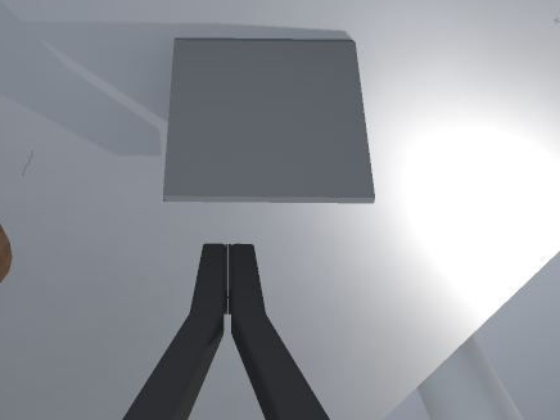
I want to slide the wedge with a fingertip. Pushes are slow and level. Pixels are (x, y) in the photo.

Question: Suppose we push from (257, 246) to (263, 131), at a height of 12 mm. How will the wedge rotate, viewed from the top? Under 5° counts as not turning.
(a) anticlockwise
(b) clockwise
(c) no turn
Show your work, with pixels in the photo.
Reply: In the photo, it goes mostly up.
The center of mass is at (263, 119).
The push's line passes through the center of mass.
Pushing up, through the center of mass, slides it with almost no turn.
Answer: c
